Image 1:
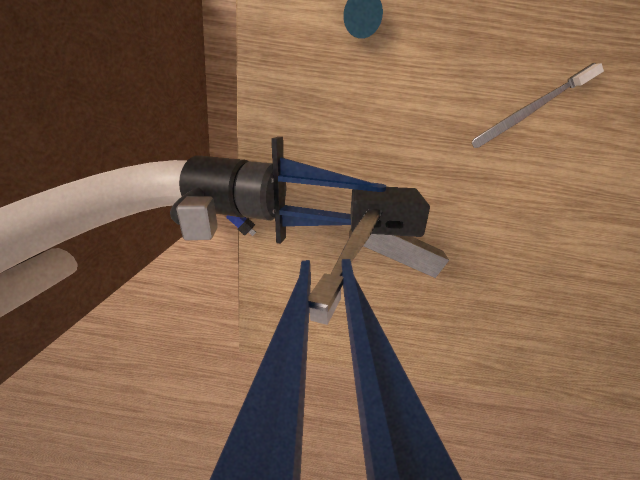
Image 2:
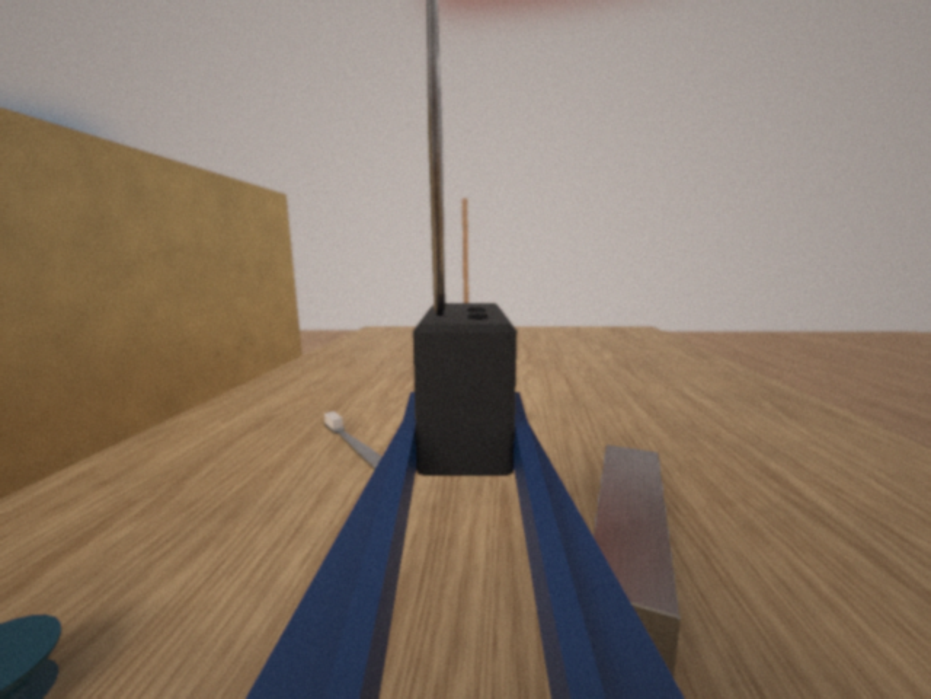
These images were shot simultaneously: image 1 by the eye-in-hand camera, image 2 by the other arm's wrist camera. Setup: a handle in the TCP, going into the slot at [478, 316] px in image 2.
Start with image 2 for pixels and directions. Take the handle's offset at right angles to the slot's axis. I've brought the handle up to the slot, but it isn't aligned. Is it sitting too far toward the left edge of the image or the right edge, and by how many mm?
The left edge, 13.1 mm
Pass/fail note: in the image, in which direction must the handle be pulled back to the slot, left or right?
Right
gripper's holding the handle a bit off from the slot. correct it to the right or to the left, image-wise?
to the right
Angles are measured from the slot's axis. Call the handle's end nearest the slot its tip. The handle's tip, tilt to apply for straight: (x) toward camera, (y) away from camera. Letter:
x
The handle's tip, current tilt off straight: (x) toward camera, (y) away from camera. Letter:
y
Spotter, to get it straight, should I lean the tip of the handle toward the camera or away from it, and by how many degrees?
Toward the camera, 17°
